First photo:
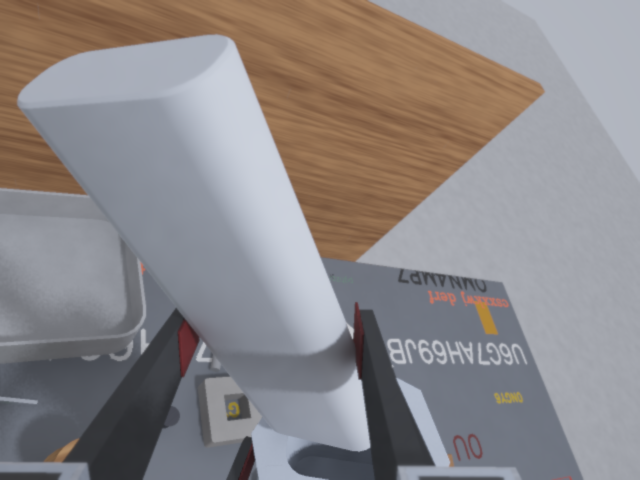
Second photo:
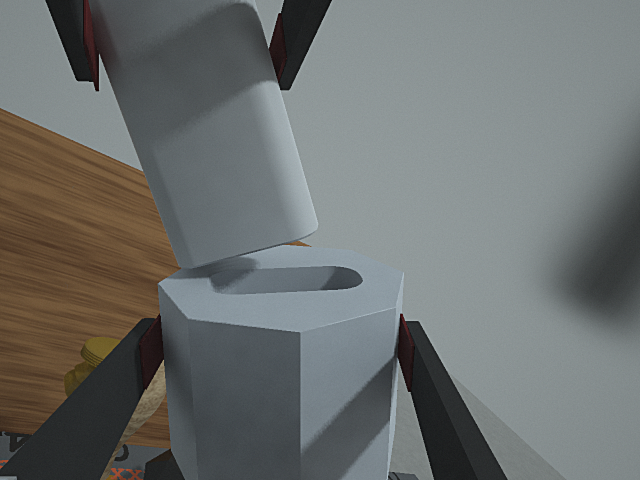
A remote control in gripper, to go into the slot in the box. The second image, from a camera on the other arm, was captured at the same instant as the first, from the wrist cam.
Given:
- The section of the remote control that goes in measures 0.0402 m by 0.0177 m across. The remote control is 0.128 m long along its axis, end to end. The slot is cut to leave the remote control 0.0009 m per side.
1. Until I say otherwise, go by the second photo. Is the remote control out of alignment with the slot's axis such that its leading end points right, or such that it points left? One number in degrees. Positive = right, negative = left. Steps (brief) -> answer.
Leading end at (249, 245)
50 mm back along its center line: (189, 63)
If it were straight, that would be at (244, 56)
The difference has a component of 55.1 px left
At about 4.01 px/mm, that's 55.1 / 4.01 = 13.7 mm
Its back end leans asin(13.7 / 50) = 16° that way, so its leading end points right
Final answer: 16
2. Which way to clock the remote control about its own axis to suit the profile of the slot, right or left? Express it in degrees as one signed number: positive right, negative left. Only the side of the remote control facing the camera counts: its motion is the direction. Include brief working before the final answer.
Across its leading end, its midline runs from (184, 262) to (316, 228)
Matched to the slot, that would run from (182, 266) to (315, 225)
So it's rolled about 10° left
Final answer: 10
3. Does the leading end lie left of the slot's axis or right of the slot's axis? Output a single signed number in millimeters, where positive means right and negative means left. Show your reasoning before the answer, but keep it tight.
Leading end at (249, 245), slot at (285, 279)
Gap along the axis ≈ 7.6 mm
Pushed straight in, it lands at (250, 271)
Its miss has a component of 35.2 px left
Scale that way ≈ 3.61 px/mm
Offset = 35.2 / 3.61 = 9.8 mm
Final answer: -9.8
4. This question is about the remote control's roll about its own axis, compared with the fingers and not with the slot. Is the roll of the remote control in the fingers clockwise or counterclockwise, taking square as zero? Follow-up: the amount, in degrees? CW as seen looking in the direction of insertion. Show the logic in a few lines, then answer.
Across its leading end, its midline runs from (184, 262) to (316, 228)
Square in the fingers, that would run from (181, 269) to (313, 223)
So it's rolled about 19° clockwise
Final answer: Clockwise, 19°
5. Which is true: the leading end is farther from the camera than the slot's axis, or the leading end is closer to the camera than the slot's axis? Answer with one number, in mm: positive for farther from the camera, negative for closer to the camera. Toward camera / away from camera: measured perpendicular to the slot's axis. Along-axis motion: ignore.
7.1
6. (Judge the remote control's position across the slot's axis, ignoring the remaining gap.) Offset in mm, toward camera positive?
-7.1 mm
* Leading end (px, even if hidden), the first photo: (323, 417)
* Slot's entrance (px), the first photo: (348, 451)
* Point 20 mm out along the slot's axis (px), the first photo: (351, 430)
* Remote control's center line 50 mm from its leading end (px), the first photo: (276, 336)
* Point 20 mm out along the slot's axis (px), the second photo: (285, 207)
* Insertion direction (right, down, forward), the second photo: [-0.01, 0.96, 0.27]
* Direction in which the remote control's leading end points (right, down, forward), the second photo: [0.26, 0.93, 0.27]
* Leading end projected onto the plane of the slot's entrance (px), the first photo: (323, 425)
